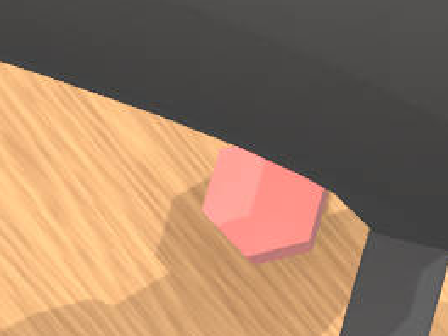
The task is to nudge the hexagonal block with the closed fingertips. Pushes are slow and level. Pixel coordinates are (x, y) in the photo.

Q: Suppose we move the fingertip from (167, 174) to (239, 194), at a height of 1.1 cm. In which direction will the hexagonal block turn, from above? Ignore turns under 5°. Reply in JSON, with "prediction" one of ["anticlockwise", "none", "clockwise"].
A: {"prediction": "none"}
